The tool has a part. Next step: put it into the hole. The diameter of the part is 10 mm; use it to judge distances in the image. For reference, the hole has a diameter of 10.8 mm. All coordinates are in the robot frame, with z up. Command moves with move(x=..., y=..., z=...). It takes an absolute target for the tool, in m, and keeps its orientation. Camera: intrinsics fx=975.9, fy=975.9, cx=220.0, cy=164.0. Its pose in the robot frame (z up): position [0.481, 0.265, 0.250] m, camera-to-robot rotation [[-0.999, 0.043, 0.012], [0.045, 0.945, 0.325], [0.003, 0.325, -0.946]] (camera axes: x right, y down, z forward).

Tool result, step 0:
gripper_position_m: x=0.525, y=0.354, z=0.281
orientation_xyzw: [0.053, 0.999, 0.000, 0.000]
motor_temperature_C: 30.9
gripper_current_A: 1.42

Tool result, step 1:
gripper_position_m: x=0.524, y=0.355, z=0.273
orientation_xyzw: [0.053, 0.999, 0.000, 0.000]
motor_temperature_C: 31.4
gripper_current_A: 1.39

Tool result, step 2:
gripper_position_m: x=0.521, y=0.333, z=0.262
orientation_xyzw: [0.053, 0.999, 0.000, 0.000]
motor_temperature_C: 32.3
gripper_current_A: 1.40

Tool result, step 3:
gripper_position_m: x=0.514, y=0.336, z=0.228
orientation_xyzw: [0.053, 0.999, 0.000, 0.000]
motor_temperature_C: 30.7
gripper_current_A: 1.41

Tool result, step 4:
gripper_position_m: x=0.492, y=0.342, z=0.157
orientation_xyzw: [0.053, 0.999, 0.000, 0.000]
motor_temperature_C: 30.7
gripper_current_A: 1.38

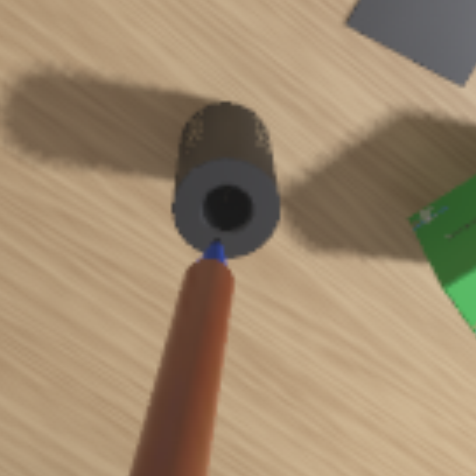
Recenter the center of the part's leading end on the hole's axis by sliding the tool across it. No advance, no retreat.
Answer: move(x=0.490, y=0.340, z=0.157)
